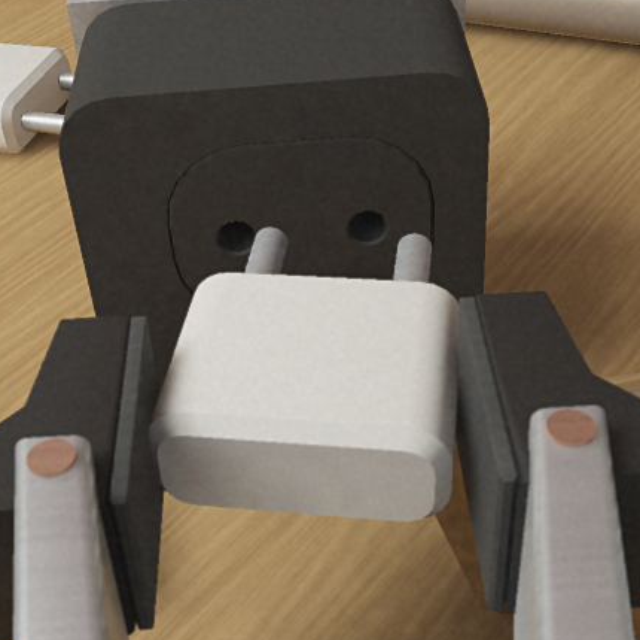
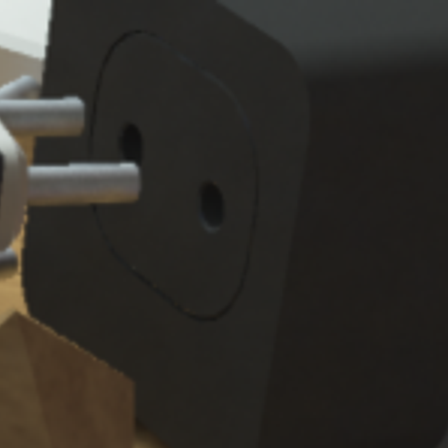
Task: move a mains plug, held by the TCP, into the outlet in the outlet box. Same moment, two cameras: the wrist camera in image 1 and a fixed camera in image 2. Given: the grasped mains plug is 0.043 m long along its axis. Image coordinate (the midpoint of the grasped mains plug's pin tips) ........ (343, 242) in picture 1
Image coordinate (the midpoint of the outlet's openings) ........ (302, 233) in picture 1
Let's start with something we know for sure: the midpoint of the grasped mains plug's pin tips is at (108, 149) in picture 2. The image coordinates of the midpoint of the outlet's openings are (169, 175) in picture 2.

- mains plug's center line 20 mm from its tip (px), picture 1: (323, 338)
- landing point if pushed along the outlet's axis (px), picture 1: (337, 188)
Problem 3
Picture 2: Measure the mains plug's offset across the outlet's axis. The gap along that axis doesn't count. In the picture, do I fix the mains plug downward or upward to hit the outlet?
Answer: Fix it downward in the picture.
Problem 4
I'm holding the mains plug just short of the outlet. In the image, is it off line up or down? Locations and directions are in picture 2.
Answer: up
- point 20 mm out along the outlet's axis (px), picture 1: (307, 320)
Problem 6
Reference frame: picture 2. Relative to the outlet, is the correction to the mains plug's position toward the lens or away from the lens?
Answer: Away from the lens
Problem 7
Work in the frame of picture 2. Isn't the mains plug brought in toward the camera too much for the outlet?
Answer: Yes
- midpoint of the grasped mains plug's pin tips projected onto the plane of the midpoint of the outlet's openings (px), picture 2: (200, 137)
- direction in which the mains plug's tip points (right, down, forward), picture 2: [0.96, -0.08, 0.28]
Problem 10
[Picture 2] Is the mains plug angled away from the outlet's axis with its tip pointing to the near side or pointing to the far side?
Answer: near side
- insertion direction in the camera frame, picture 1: [-0.03, -0.63, 0.77]
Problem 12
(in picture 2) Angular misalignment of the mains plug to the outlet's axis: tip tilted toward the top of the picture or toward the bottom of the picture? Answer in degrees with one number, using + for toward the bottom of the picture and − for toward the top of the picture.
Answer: 5
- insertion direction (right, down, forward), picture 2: [0.89, -0.18, 0.41]
